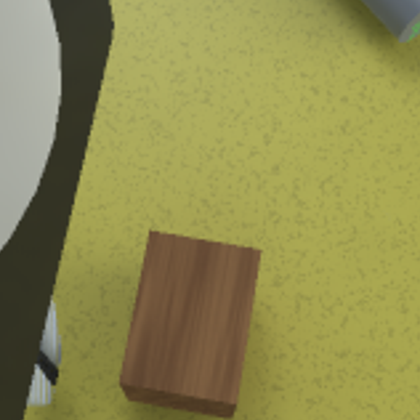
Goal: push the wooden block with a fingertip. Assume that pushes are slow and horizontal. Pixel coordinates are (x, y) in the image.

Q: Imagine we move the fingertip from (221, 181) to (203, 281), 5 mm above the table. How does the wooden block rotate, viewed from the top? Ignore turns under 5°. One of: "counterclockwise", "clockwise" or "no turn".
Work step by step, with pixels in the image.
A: In the image, it goes mostly down.
The center of mass is at (192, 328). Projected to the push's height, it's at (192, 336).
The push's line passes through the center of mass.
Pushing down, through the center of mass, slides it with almost no turn.
Answer: no turn
